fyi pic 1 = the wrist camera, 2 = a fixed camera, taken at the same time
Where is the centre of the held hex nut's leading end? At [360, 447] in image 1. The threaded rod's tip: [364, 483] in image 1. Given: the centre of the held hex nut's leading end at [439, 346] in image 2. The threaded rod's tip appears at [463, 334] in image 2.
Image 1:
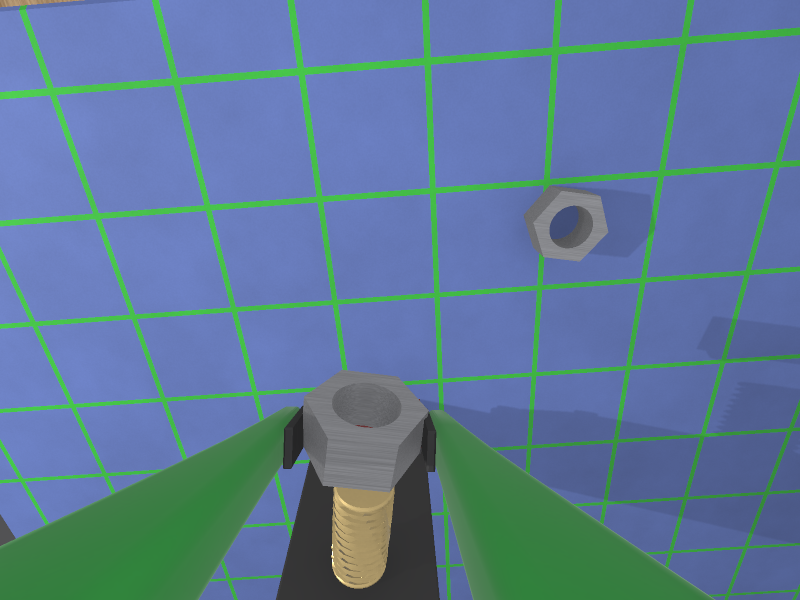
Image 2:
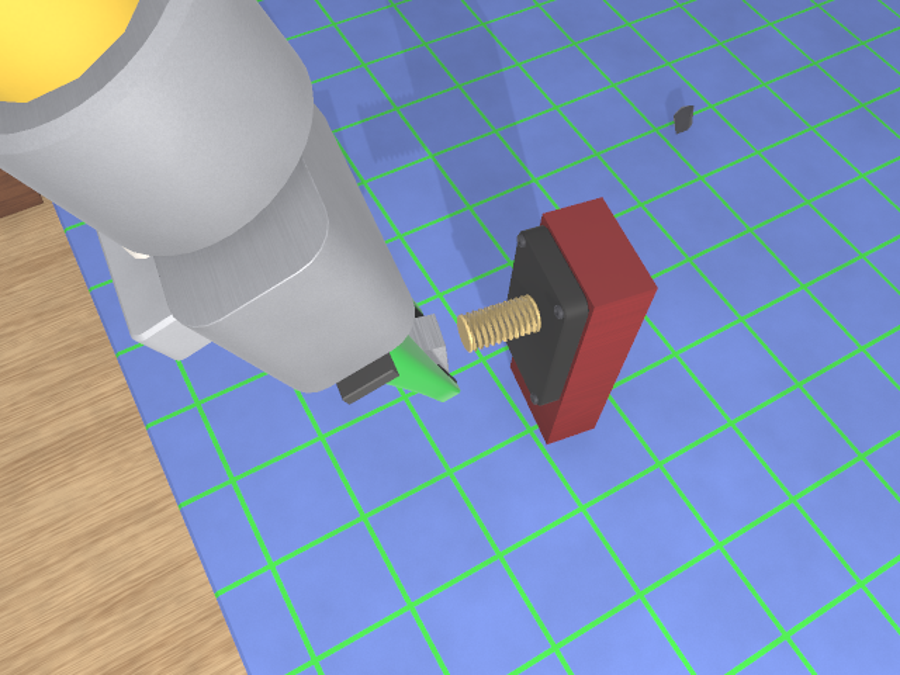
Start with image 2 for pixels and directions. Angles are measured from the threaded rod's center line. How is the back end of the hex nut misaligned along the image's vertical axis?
Tilted up
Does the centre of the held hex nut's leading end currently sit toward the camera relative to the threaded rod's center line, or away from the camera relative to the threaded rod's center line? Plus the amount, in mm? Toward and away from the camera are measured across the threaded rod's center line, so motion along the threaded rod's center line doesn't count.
0.4 mm away
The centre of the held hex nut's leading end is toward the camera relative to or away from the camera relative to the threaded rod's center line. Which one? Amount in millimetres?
0.4 mm away
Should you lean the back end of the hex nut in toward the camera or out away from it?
toward
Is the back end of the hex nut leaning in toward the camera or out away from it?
away
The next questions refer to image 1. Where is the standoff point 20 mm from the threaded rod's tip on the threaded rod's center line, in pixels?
[367, 434]
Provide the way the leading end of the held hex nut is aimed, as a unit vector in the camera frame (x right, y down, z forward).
[-0.15, 0.91, 0.40]
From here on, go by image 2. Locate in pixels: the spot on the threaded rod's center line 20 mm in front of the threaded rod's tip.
[424, 345]
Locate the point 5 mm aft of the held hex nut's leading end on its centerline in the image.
[429, 349]
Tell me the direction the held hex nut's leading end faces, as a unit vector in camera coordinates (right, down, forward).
[0.96, -0.23, 0.19]
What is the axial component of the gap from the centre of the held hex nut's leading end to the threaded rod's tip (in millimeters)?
13.3
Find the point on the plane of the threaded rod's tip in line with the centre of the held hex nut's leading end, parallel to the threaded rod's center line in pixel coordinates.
[464, 339]
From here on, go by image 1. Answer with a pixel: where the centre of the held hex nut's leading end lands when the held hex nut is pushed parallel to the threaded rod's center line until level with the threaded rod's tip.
[358, 479]
